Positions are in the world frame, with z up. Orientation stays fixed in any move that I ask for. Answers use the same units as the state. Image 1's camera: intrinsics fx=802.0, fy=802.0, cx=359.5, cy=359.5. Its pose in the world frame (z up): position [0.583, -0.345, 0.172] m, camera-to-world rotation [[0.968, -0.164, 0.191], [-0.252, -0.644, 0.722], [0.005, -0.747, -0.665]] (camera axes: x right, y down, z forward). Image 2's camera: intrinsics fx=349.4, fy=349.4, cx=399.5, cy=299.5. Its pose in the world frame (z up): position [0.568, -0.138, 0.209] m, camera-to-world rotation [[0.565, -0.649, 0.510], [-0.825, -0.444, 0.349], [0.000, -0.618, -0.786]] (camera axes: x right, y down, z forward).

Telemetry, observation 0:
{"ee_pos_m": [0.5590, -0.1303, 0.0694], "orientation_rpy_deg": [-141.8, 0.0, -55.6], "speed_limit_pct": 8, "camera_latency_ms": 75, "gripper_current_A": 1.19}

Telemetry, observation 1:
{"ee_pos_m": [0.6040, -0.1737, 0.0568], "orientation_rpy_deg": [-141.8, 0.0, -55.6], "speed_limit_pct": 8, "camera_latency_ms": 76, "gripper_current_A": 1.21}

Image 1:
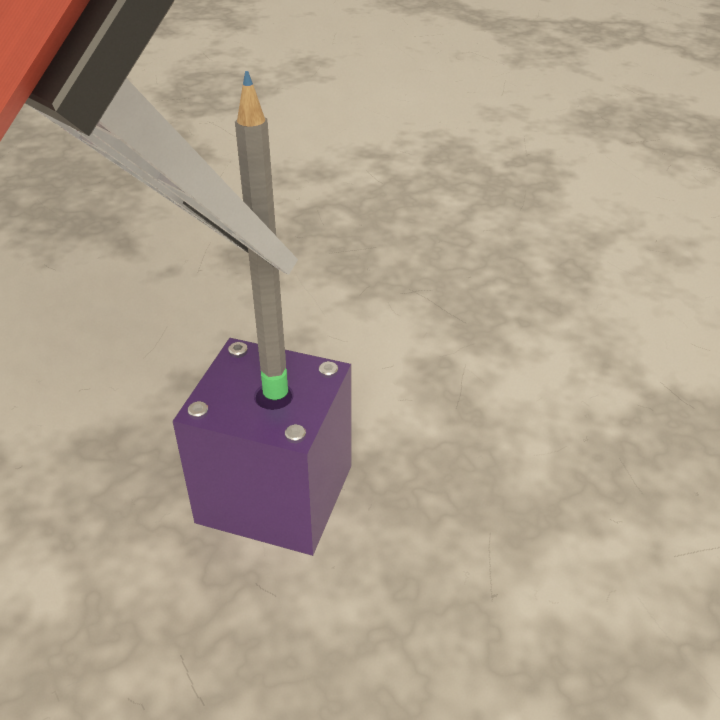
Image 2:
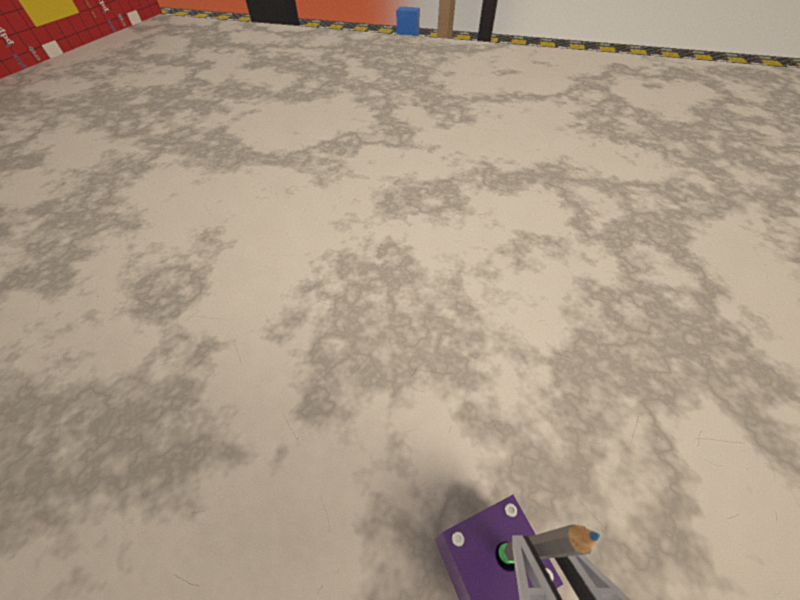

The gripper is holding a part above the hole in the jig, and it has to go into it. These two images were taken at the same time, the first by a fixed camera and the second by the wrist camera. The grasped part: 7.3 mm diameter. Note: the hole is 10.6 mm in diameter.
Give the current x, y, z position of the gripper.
[0.6040, -0.1737, 0.0568]

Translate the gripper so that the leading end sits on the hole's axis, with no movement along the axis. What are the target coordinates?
[0.6033, -0.1745, 0.0568]

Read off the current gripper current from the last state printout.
1.21 A
